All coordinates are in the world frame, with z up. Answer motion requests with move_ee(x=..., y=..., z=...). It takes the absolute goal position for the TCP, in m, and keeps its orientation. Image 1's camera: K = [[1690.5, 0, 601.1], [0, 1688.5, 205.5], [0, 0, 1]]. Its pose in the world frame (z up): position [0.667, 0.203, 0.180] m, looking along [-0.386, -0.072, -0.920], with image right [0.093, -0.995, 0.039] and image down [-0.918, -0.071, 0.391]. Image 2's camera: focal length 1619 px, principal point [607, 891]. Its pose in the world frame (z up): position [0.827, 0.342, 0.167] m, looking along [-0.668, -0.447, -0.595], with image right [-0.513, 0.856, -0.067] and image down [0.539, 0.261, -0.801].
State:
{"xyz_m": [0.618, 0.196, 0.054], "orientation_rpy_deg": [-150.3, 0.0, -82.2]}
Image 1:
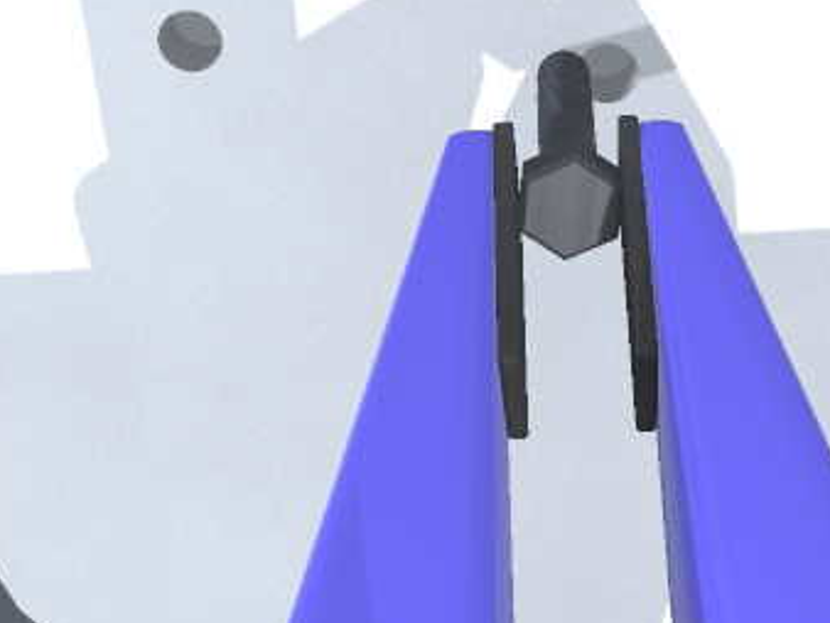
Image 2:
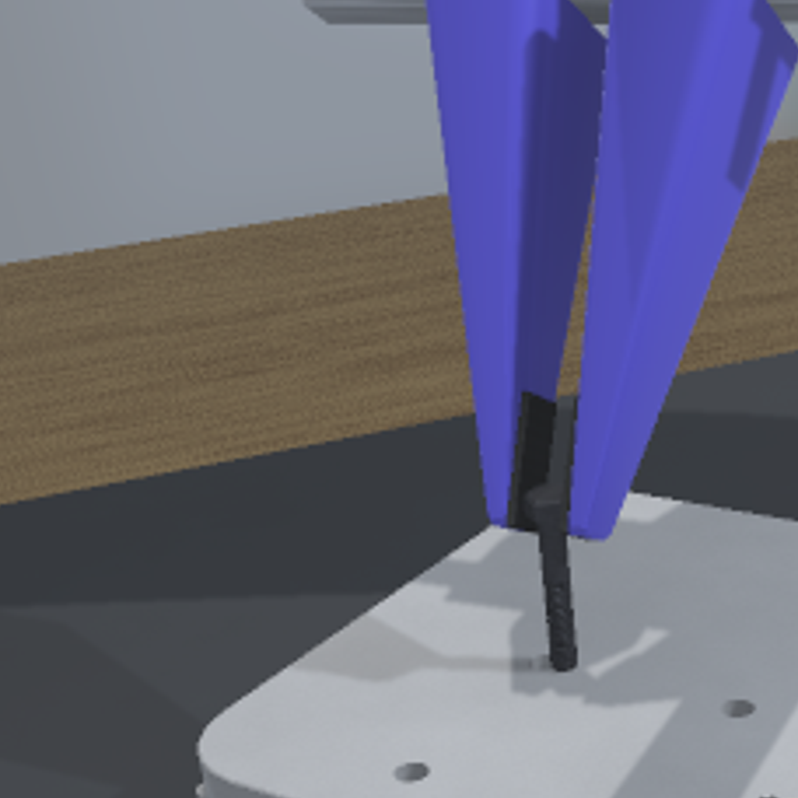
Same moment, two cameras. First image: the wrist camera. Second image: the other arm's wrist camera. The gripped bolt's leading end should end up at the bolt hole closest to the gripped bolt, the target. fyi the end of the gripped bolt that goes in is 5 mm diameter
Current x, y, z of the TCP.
[0.618, 0.196, 0.054]
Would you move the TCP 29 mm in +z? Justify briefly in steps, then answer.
Now at [0.618, 0.196, 0.054]
Move by [0.000, 0.000, 0.029]
x: 0.618 + 0.000 = 0.618
y: 0.196 + 0.000 = 0.196
z: 0.054 + 0.029 = 0.083
=> move_ee(x=0.618, y=0.196, z=0.083)
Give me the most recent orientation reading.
[-150.3, 0.0, -82.2]
